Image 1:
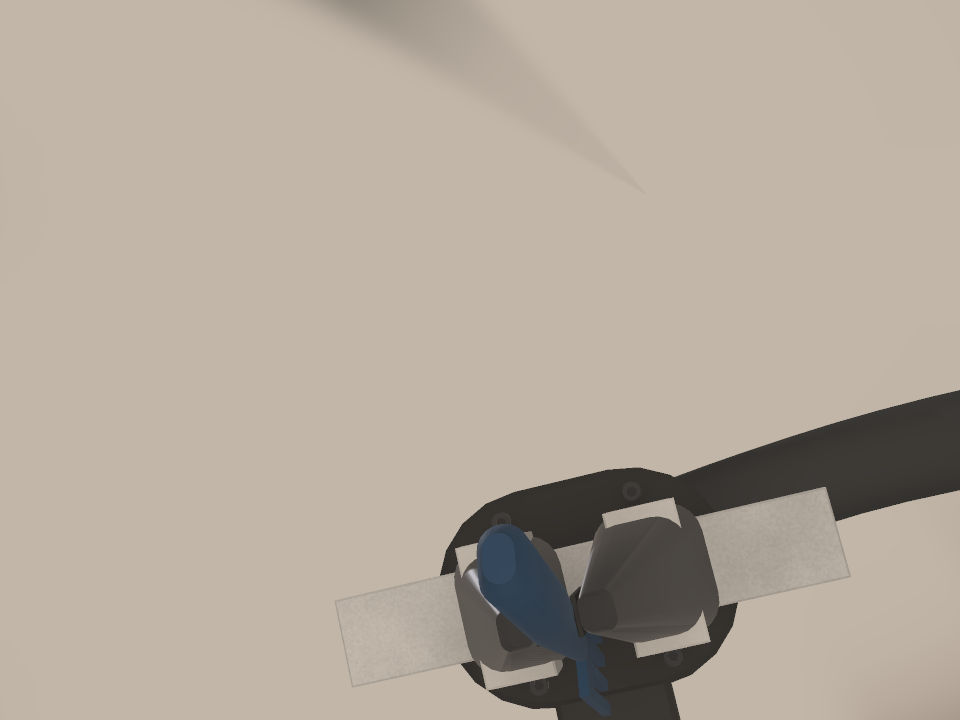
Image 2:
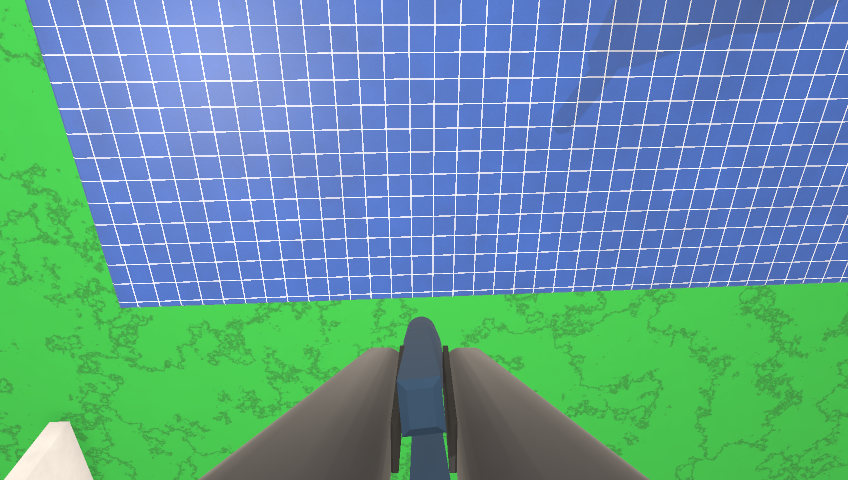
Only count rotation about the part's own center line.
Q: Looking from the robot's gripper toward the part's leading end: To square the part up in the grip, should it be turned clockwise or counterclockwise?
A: clockwise
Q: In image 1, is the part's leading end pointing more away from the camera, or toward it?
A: toward
